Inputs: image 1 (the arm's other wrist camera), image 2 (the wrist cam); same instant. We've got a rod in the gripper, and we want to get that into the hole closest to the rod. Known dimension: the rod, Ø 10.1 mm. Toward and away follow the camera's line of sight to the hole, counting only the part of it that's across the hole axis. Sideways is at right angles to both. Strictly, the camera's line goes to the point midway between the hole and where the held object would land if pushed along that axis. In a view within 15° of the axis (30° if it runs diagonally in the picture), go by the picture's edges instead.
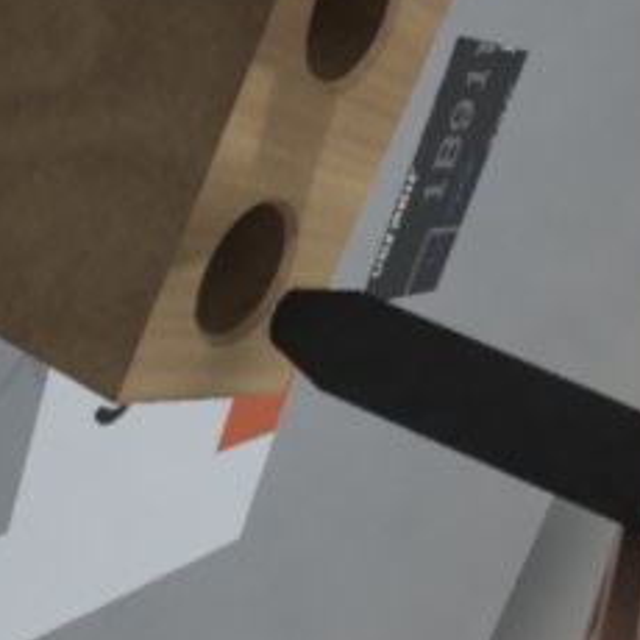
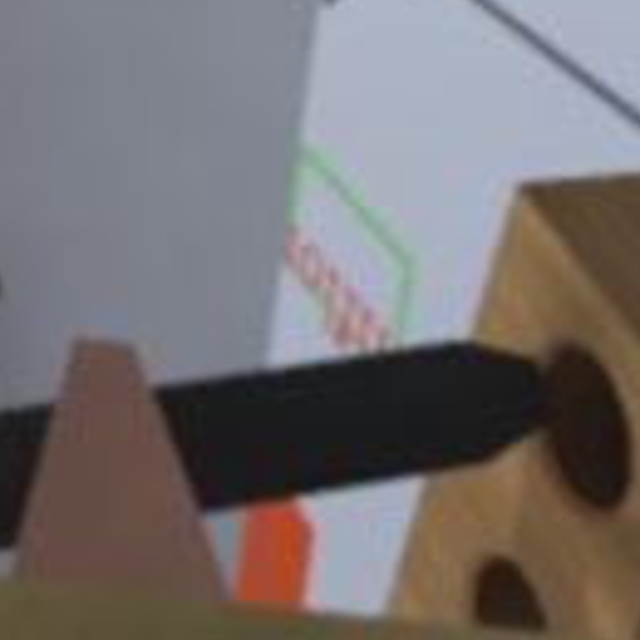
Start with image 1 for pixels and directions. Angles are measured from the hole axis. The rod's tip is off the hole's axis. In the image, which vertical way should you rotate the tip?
Up
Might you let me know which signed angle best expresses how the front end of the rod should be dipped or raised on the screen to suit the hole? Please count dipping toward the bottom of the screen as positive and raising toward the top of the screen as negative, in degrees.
-5°
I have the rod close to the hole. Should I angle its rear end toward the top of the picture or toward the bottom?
Bottom
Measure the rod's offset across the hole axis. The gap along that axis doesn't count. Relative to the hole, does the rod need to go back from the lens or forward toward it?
Forward toward the lens, 2.9 mm.
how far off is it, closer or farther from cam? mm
farther, 2.9 mm
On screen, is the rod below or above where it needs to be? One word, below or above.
below
